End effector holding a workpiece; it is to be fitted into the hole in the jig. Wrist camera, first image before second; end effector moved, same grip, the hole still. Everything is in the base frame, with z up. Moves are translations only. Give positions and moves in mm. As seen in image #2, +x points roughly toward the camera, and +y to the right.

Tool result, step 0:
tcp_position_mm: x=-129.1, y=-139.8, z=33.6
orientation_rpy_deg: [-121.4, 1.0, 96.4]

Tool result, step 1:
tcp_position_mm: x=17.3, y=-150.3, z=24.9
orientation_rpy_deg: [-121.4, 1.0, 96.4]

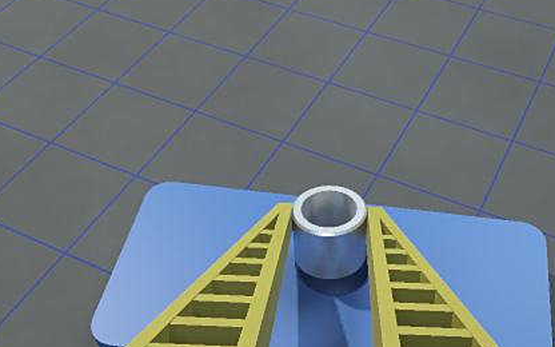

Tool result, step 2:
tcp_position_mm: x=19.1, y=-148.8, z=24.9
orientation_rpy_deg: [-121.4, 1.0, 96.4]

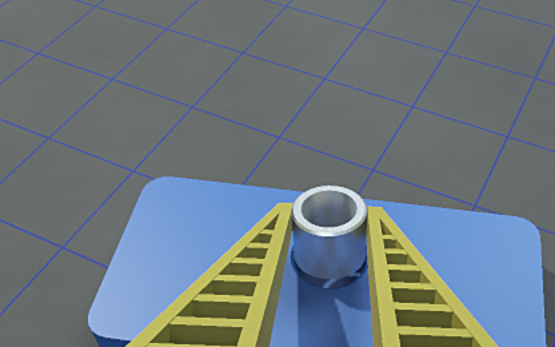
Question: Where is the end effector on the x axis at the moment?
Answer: 19.1 mm
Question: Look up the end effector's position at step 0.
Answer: x=-129.1, y=-139.8, z=33.6
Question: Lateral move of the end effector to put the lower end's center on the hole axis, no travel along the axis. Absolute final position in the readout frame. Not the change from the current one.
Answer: x=19.1, y=-148.8, z=24.9
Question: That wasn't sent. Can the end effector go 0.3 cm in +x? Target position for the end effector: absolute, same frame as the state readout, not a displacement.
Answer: x=22.1, y=-148.8, z=24.9
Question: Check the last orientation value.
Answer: [-121.4, 1.0, 96.4]
